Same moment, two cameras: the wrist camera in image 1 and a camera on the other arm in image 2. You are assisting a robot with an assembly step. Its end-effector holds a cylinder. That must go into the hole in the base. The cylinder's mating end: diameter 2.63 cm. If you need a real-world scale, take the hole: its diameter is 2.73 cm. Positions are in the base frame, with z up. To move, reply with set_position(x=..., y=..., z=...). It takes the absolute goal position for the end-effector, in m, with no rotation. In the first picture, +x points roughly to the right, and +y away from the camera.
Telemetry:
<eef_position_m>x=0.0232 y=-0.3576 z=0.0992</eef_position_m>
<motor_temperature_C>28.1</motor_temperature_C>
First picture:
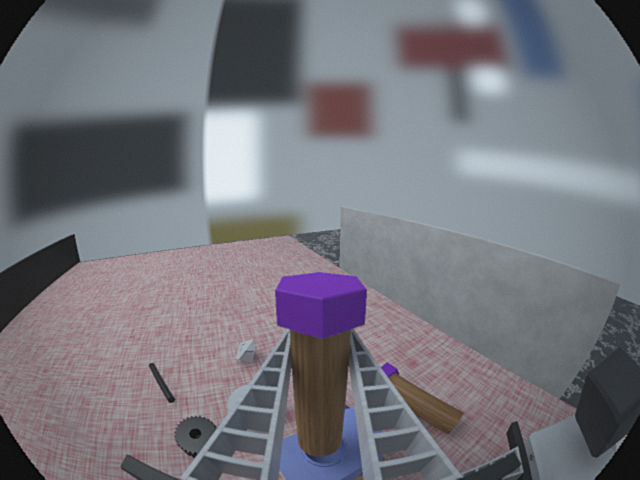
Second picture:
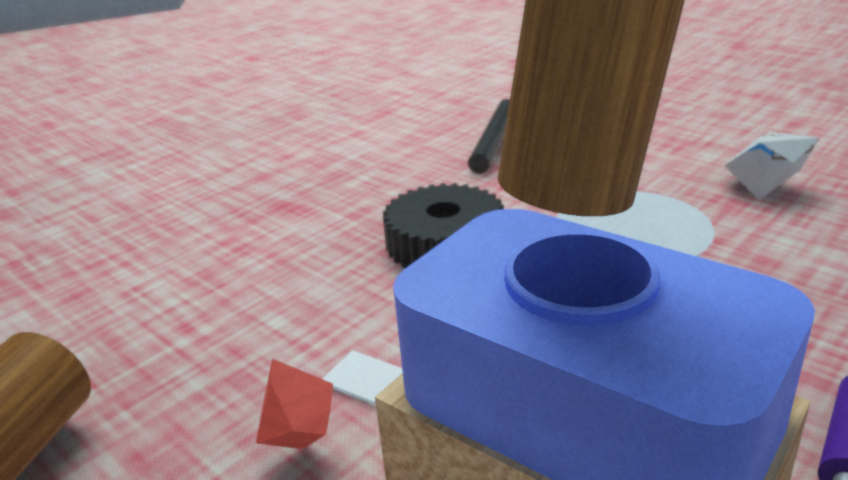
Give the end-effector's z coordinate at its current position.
0.0992 m
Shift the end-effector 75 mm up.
set_position(x=0.0232, y=-0.3576, z=0.1742)
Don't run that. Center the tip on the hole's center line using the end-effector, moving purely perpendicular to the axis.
set_position(x=0.0263, y=-0.3553, z=0.0992)
